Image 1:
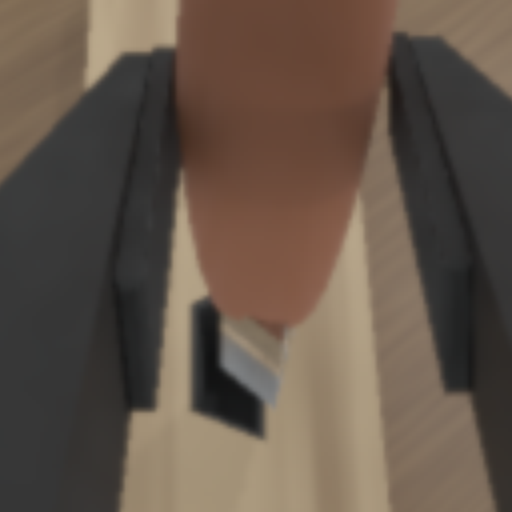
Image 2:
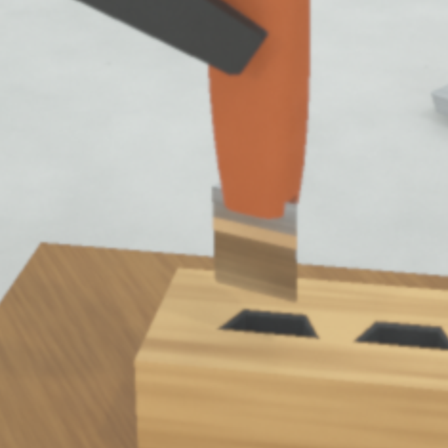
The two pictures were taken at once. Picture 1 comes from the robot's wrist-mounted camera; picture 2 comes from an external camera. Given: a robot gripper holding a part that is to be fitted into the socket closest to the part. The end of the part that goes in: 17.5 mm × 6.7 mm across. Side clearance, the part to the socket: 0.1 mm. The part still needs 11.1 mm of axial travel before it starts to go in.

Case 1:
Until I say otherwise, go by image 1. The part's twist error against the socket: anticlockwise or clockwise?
The twist error is clockwise.

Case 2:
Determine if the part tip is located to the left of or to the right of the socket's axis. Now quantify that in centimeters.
Right, 0.46 cm

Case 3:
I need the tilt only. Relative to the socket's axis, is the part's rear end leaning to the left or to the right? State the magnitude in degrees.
Right, 2.3°

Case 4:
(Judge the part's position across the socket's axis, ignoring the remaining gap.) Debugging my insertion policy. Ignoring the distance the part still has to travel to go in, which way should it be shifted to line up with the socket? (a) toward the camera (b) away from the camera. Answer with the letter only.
b

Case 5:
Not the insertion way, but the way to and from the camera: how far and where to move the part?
1.0 mm farther from the camera

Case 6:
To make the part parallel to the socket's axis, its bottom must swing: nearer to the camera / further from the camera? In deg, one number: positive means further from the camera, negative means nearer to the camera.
-0.5

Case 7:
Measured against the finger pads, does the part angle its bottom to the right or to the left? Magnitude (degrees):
Left, 3.9°
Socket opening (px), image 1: (226, 354)
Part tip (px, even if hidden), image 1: (264, 325)
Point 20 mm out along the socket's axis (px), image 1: (220, 290)
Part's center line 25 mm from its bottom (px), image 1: (272, 233)
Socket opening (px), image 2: (271, 322)
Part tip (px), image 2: (263, 284)
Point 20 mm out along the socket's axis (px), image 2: (271, 232)
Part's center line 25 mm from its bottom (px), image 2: (261, 168)
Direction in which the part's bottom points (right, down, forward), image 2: [0.02, 0.93, 0.37]
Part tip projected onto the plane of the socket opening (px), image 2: (263, 334)
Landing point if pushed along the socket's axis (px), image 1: (265, 359)

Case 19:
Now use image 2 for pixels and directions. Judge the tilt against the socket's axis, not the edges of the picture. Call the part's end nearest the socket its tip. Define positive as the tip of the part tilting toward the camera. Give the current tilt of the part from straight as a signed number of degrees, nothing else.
-2.2

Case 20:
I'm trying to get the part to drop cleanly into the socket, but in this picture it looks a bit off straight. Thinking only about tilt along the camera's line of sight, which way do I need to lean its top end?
Away from the camera
